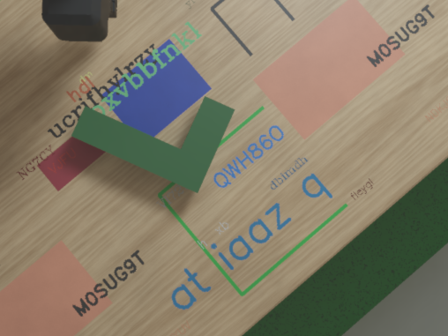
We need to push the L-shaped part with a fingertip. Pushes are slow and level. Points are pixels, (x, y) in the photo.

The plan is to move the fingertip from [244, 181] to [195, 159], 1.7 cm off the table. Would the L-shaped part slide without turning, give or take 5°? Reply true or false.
true
